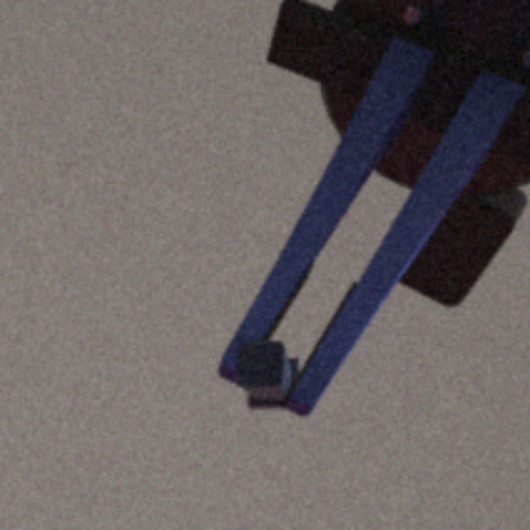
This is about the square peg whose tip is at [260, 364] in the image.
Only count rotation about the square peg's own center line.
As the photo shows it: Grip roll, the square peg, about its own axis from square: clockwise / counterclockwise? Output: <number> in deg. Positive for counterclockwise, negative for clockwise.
27
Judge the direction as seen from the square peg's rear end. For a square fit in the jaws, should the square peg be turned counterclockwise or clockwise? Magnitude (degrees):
counterclockwise, 27 deg
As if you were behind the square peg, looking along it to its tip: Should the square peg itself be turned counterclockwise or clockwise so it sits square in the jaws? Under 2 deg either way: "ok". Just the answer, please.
counterclockwise
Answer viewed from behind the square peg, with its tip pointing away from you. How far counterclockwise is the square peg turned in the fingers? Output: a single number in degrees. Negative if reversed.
-27
